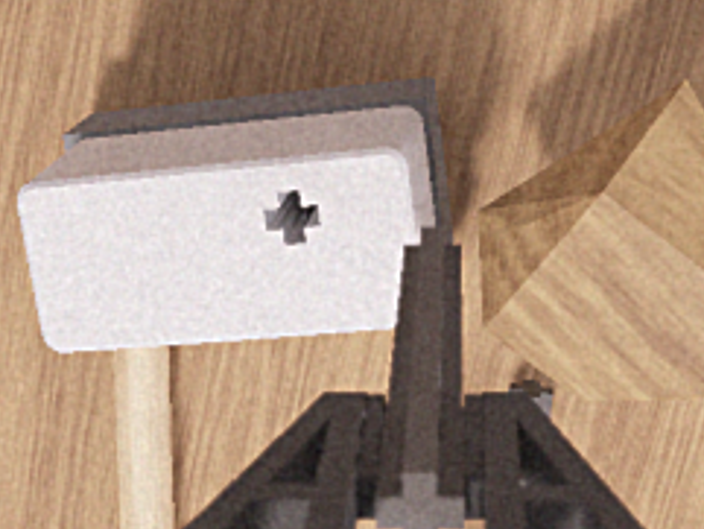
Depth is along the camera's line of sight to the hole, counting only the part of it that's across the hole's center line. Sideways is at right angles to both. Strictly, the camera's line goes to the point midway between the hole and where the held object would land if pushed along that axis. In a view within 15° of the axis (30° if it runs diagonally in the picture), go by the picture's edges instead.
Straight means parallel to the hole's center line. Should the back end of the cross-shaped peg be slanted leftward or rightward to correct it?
It should be slanted leftward.

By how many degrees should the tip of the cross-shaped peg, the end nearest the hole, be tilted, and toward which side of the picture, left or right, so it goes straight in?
3° to the right

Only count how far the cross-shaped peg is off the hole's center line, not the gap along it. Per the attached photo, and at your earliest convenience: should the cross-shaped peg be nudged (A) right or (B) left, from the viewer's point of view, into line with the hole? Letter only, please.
B

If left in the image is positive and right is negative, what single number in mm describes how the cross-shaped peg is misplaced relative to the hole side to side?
-22.5 mm

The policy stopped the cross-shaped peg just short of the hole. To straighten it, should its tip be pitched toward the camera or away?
Its tip should be pitched toward the camera.

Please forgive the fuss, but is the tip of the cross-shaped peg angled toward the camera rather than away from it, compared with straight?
No

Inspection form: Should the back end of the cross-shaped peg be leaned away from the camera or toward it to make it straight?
The back end should be leaned 2° away from the camera.

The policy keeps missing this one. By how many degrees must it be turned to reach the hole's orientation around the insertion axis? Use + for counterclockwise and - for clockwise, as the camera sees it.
6°

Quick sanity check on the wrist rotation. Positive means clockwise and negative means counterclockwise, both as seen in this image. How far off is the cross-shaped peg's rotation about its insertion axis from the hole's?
6°

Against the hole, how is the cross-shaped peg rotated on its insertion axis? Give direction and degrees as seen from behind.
Clockwise 6°
